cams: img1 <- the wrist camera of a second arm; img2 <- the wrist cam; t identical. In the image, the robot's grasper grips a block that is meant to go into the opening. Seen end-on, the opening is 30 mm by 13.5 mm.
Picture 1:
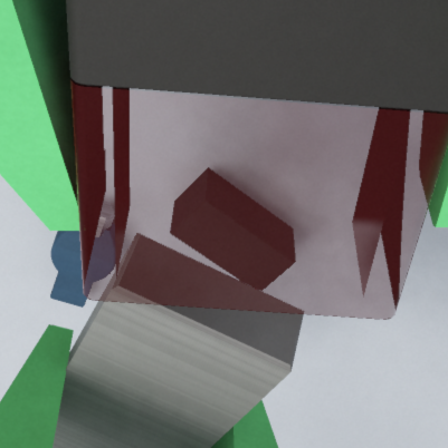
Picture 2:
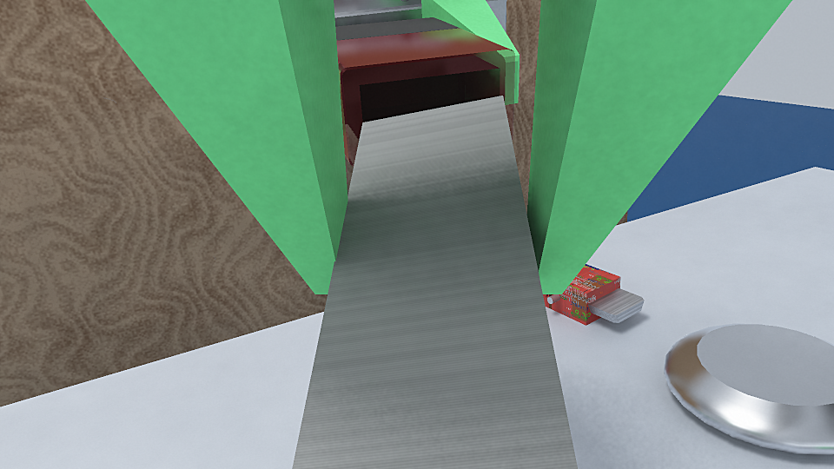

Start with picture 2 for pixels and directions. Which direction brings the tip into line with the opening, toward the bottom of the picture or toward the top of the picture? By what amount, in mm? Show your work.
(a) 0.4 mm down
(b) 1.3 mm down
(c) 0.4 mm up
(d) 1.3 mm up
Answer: Tip at (437,131), opening at (433,109)
Gap along the axis ≈ 10.9 mm
Pushed straight in, it lands at (420,116)
Its miss has a component of 6.3 px toward the bottom of the picture
Scale that way ≈ 4.74 px/mm
Offset = 6.3 / 4.74 = 1.3 mm
Answer: d
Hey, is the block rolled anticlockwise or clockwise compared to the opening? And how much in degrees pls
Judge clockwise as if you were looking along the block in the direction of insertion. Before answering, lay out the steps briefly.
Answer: Across its tip, its midline runs from (373,143) to (503,119)
Matched to the opening, that would run from (370,132) to (503,131)
So it's rolled about 11° anticlockwise
Answer: 11° anticlockwise
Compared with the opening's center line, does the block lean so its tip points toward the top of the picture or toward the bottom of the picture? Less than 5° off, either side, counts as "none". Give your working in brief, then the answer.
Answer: Tip at (437,131)
50 mm back along its center line: (437,320)
If it were straight, that would be at (566,251)
The difference has a component of 63.5 px toward the bottom of the picture
At about 6.84 px/mm, that's 63.5 / 6.84 = 9.3 mm
Its back end leans asin(9.3 / 50) = 11° that way, so its tip points toward the top of the picture
Answer: up
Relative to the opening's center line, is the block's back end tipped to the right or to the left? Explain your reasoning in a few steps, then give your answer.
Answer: Tip at (437,131)
50 mm back along its center line: (437,320)
If it were straight, that would be at (566,251)
The difference has a component of 115.3 px to the left
At about 7.5 px/mm, that's 115.3 / 7.5 = 15.4 mm
Its back end leans asin(15.4 / 50) = 18° that way, so its tip points to the right
Answer: left
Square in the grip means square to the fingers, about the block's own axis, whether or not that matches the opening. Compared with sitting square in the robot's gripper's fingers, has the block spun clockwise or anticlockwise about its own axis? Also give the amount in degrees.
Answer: 11° anticlockwise
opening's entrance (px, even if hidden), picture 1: (241,249)
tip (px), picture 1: (214,298)
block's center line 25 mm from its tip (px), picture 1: (156,373)
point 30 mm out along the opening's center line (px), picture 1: (224,390)
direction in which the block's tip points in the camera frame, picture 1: [0.39, -0.61, -0.69]
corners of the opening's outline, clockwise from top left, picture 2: (359,85), (500,68), (499,130), (365,150)
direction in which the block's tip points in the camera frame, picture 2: [0.02, -0.62, 0.79]
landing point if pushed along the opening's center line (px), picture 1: (219,241)
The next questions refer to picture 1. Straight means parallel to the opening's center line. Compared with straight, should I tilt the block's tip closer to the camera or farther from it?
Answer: Farther from the camera.
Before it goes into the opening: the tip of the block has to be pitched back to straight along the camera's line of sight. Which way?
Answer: Away from the lens
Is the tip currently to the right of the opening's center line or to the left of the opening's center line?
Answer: left
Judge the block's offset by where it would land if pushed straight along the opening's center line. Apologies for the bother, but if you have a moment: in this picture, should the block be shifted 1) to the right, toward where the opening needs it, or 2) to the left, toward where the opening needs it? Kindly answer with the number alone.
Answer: 1
